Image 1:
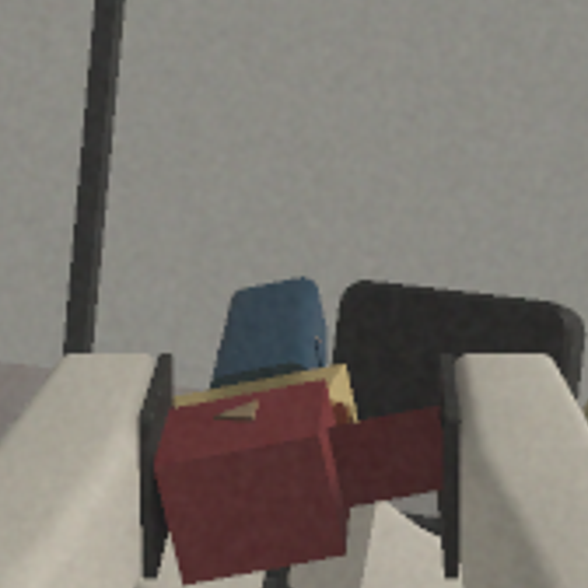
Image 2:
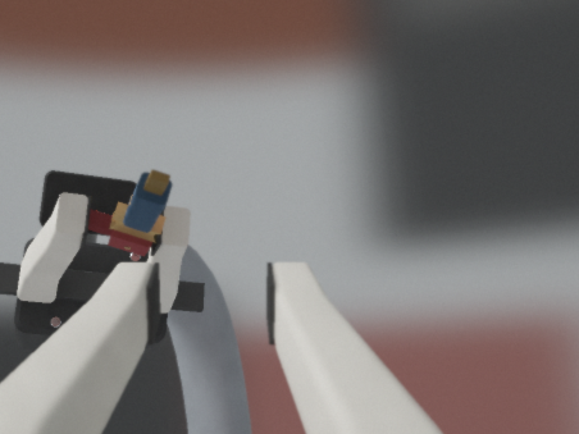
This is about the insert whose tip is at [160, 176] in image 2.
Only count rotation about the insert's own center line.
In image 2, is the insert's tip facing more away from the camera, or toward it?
toward

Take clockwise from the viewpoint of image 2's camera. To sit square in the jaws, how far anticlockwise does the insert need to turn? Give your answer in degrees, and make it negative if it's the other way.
11.5

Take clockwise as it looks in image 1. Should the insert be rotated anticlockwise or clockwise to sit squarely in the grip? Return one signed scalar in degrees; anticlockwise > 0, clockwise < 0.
-11.5
